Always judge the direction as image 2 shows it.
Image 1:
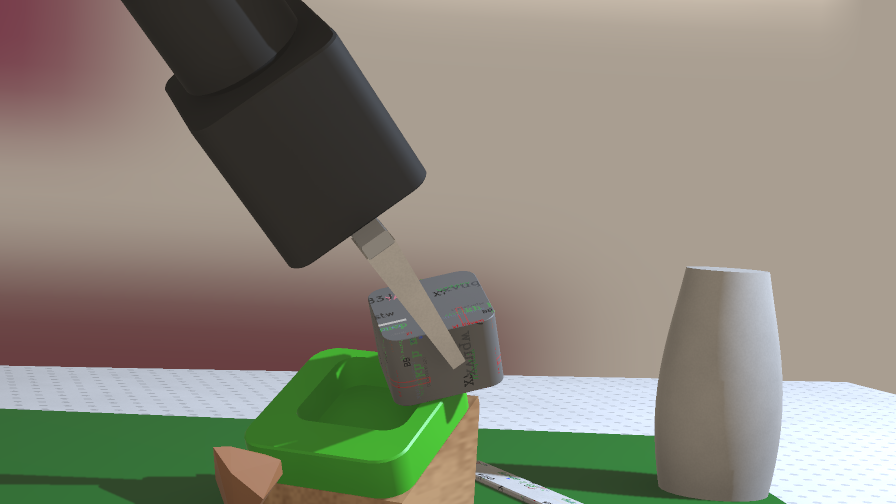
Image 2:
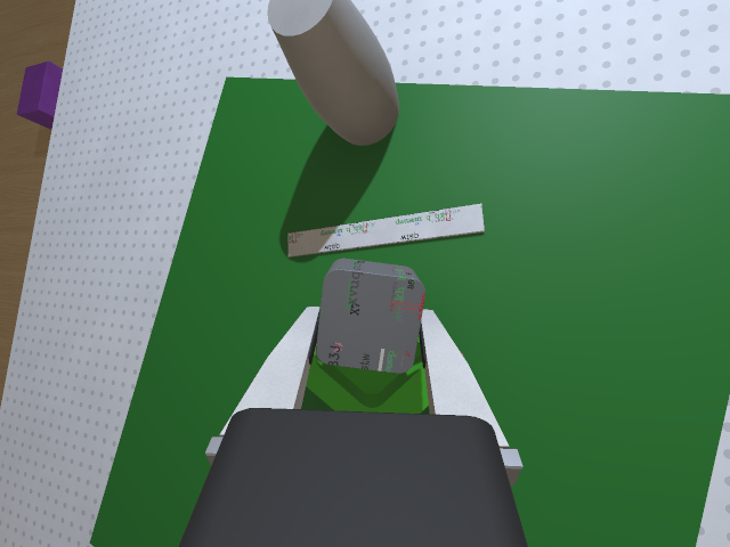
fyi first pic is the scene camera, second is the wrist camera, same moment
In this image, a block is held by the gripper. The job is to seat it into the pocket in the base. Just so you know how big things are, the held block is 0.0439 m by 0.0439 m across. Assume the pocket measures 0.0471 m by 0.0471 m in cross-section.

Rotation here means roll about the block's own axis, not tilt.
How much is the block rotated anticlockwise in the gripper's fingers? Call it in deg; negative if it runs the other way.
-7
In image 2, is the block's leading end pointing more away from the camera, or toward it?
Away
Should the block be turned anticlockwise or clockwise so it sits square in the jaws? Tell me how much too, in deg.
7 degrees anticlockwise
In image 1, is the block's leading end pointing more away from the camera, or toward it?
Away
